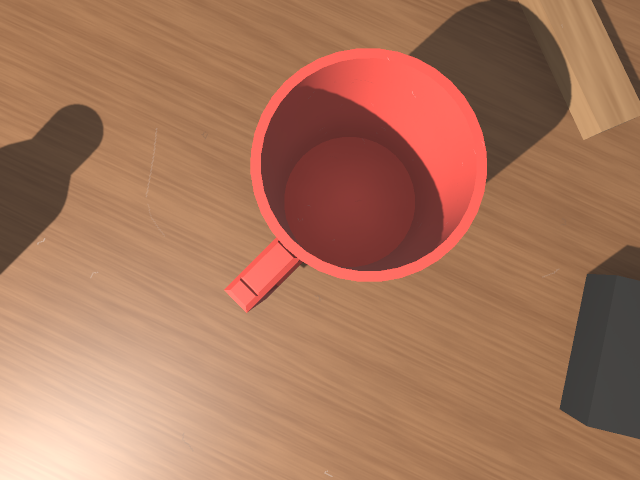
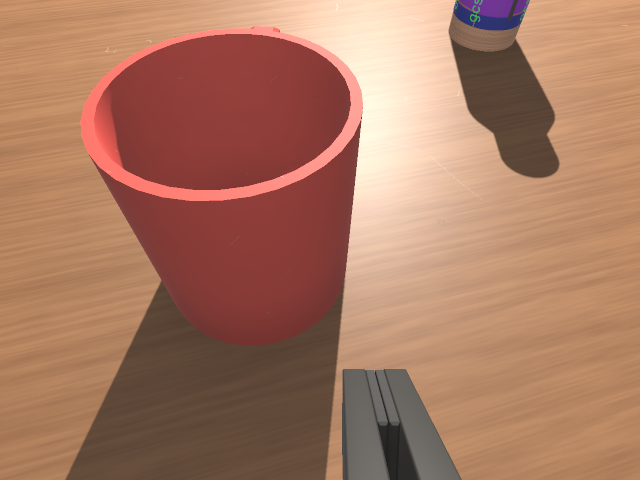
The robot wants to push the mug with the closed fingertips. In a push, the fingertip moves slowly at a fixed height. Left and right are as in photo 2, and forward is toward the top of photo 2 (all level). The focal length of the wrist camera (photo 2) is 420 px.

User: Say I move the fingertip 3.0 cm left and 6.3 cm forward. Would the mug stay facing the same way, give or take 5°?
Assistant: Yes

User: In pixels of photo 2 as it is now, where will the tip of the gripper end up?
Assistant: (266, 203)

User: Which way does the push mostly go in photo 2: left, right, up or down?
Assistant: up

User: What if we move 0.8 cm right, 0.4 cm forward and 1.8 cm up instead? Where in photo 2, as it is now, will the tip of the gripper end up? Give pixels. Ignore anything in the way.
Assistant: (421, 360)

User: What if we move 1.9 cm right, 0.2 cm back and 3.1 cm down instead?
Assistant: (426, 440)

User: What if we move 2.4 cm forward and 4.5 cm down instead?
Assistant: (354, 370)

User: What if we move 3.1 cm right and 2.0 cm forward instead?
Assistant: (483, 326)
